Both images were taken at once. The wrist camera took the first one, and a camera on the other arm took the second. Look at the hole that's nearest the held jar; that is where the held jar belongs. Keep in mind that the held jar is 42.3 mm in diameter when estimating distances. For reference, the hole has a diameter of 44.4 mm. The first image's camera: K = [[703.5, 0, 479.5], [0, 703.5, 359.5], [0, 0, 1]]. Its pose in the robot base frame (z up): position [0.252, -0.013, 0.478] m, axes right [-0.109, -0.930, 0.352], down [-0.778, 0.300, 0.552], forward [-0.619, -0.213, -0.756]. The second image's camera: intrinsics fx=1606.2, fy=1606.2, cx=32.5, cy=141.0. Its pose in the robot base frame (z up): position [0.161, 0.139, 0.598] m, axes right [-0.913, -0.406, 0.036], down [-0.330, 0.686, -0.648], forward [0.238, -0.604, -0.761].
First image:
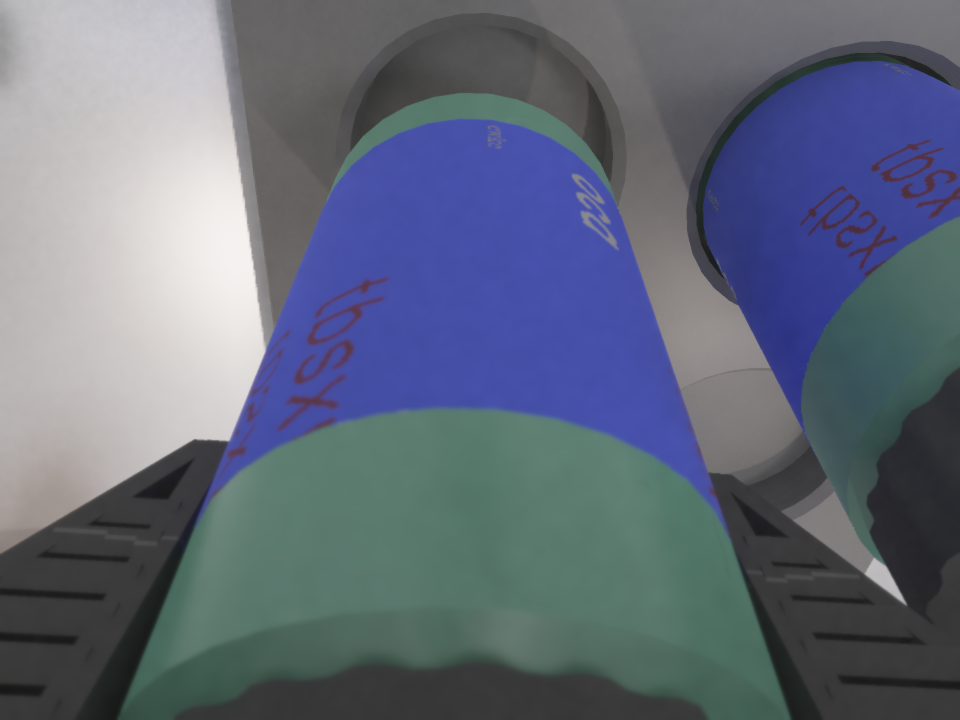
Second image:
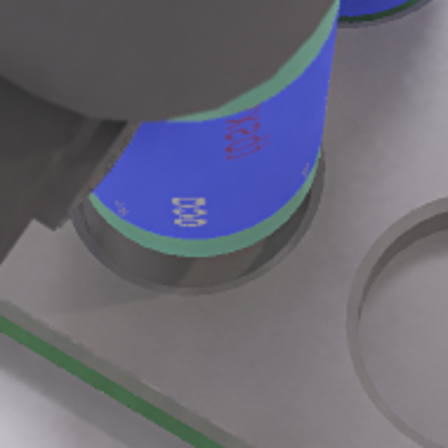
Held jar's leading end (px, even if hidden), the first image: (472, 233)
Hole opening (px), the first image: (480, 172)
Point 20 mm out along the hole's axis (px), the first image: (474, 221)
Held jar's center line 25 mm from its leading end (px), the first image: (469, 331)
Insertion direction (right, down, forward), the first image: [0.04, -0.57, 0.82]
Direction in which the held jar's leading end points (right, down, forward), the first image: [0.00, -0.62, 0.79]
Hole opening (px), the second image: (191, 168)
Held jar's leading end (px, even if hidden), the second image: (196, 143)
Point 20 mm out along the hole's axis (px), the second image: (180, 129)
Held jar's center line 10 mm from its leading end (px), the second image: (194, 121)
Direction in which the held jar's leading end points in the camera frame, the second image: [0.12, 0.36, 0.92]
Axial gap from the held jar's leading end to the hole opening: 17.5 mm
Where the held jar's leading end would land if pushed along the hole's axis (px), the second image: (205, 177)
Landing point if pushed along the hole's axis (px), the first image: (477, 189)
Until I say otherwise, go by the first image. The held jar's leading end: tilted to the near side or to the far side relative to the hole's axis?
Near side
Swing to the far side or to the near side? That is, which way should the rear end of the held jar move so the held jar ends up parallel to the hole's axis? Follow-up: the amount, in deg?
3.0° to the near side
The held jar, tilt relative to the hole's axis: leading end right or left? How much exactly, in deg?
2.5° left
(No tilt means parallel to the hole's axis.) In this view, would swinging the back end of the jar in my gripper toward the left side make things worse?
No
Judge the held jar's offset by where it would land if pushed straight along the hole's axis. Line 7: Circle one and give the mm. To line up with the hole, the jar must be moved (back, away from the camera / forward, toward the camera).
Forward, toward the camera, 3.1 mm
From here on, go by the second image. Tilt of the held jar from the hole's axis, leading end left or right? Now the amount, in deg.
3.9° left
